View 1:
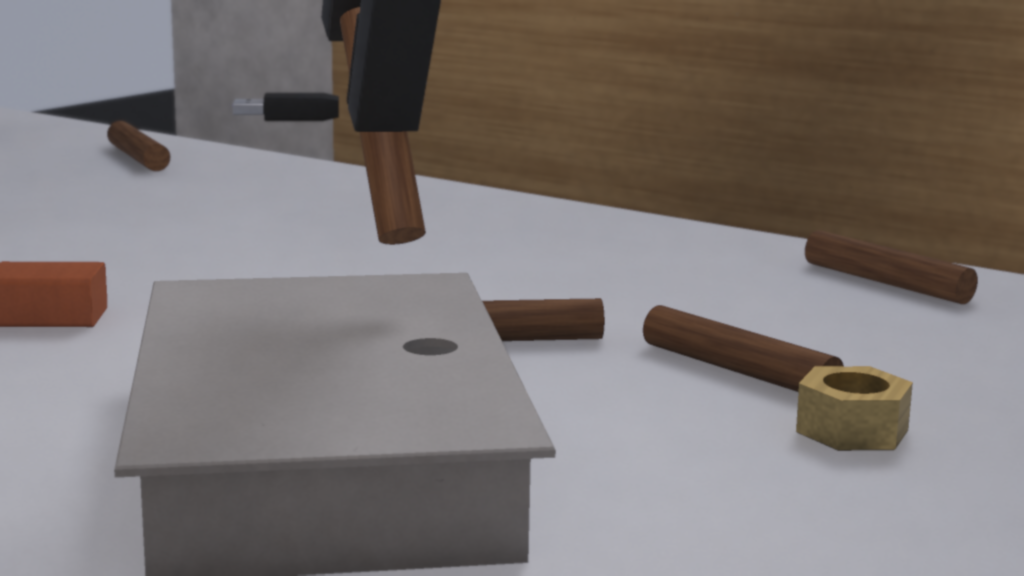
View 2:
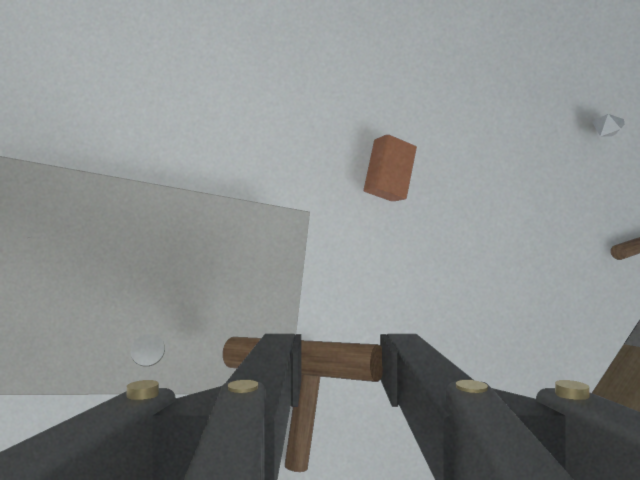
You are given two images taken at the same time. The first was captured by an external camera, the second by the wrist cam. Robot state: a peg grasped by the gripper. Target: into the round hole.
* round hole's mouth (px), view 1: (430, 346)
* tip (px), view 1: (402, 236)
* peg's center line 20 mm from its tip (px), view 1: (385, 141)
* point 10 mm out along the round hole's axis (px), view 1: (430, 293)
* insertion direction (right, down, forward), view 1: [-0.02, 0.96, 0.27]
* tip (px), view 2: (232, 352)
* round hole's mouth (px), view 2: (148, 350)
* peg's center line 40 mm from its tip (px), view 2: (351, 361)
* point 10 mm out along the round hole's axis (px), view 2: (151, 356)
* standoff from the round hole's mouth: 15.1 mm
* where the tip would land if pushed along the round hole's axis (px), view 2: (221, 343)
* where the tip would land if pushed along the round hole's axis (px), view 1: (402, 310)

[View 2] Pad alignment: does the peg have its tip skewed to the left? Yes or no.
yes

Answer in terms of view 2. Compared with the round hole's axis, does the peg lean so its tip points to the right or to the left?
left

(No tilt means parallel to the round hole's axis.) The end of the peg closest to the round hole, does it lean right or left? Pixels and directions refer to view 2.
It leans left.

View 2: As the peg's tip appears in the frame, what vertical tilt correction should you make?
Tip tilted up

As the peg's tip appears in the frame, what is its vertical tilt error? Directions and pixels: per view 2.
Tip tilted down

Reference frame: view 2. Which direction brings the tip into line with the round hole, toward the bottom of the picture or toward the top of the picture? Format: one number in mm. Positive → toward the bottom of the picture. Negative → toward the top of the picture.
0.2

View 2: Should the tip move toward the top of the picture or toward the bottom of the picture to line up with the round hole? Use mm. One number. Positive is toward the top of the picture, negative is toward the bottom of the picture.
-0.2

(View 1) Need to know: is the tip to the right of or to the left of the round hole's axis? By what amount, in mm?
left, 5.3 mm

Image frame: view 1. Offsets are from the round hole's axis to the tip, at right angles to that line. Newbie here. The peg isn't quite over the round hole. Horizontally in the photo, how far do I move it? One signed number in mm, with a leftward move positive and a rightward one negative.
-5.3 mm

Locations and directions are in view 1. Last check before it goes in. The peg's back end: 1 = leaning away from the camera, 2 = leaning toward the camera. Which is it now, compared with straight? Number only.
1
